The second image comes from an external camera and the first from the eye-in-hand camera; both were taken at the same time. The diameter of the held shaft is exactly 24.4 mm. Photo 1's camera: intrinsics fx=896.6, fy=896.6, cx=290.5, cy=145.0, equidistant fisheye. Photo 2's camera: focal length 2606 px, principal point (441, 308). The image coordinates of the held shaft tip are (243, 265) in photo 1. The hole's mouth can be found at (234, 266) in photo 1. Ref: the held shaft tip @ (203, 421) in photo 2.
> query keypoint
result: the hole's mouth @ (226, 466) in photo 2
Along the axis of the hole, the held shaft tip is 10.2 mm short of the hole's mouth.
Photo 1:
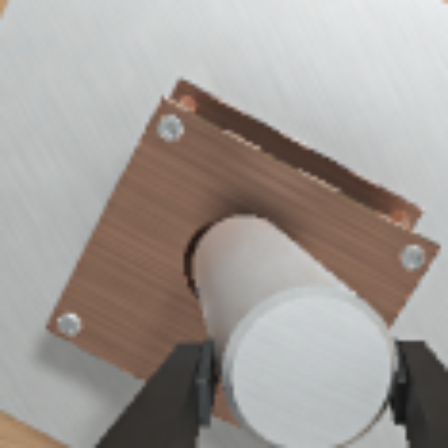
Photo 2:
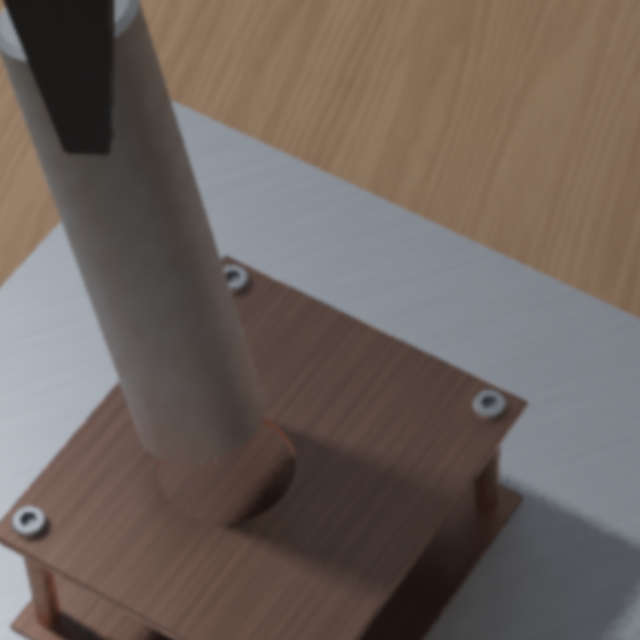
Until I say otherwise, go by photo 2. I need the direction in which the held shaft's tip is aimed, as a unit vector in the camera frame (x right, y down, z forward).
[0.18, 0.73, 0.66]
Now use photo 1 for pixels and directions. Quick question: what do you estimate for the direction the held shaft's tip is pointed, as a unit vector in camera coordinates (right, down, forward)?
[-0.15, -0.02, 0.99]
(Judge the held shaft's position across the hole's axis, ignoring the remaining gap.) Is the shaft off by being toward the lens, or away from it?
Toward the lens, 4 mm.
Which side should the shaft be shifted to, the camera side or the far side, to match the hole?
The far side, 4 mm.
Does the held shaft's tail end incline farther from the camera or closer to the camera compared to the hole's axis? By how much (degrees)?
Closer, 13 degrees
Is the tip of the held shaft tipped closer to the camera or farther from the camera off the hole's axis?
Farther
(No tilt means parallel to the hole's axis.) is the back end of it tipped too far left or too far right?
right
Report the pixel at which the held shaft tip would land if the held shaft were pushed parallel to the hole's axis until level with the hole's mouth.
(245, 251)
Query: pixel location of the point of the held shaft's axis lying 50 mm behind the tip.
(269, 307)
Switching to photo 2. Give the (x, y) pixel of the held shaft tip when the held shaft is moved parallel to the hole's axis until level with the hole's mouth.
(207, 452)
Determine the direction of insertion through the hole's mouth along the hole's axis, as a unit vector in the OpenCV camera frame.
[-0.01, 0.62, 0.79]
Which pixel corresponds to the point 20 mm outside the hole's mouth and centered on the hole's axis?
(220, 403)
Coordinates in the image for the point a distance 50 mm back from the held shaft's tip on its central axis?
(135, 220)
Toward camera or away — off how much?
4 mm away from the camera.
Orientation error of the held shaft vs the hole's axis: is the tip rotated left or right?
Right
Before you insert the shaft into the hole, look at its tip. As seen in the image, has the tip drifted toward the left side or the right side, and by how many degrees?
The right side, 9 degrees
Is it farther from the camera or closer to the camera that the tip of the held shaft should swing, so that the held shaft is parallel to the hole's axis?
Farther
